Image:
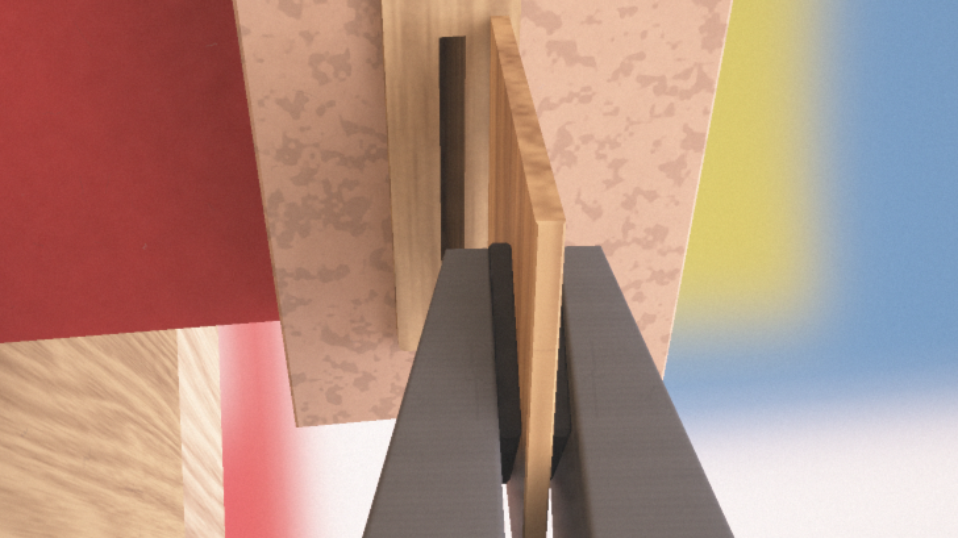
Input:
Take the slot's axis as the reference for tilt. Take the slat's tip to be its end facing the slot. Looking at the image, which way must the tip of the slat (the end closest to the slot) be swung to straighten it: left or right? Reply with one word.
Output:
left
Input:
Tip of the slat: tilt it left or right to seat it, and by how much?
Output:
Left by 4°
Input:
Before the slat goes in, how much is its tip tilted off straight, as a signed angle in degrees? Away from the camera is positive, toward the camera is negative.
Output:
+7°
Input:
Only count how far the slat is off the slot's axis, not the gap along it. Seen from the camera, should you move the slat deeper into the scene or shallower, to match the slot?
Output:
Deeper
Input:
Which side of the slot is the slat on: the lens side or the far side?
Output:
the lens side
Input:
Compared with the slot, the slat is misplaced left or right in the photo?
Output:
Right
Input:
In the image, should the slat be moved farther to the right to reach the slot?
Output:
No
